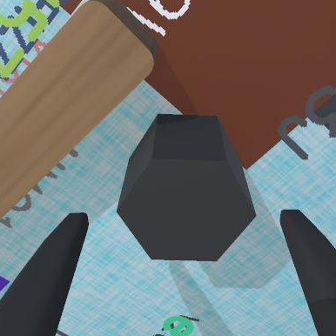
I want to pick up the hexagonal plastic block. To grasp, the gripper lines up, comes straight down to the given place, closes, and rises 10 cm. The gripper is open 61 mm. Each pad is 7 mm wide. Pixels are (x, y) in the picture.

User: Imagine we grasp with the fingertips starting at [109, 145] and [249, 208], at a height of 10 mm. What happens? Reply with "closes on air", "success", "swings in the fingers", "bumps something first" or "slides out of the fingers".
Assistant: success
